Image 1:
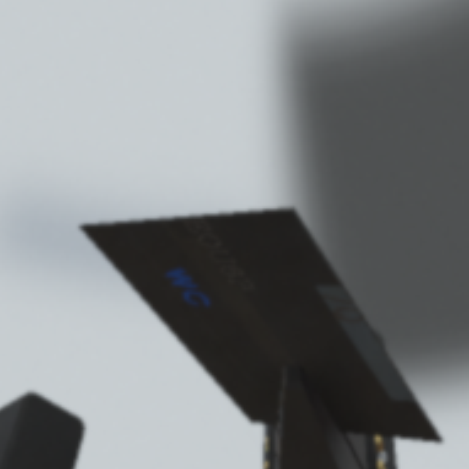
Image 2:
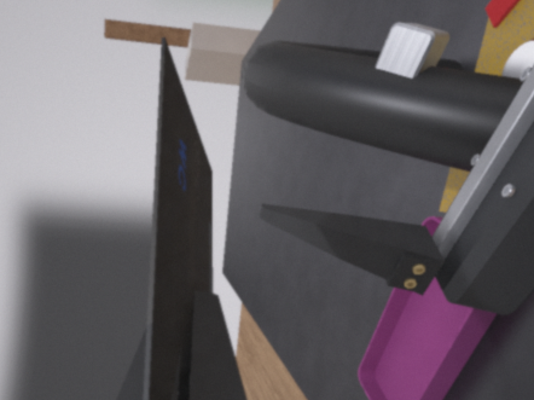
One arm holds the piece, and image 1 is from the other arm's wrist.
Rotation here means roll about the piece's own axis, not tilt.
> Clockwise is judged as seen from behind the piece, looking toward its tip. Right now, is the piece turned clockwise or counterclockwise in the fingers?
counterclockwise

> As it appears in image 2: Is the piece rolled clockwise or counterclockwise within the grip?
counterclockwise

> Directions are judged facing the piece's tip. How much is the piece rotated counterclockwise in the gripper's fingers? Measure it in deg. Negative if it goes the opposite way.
-15.6

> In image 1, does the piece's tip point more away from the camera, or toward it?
toward
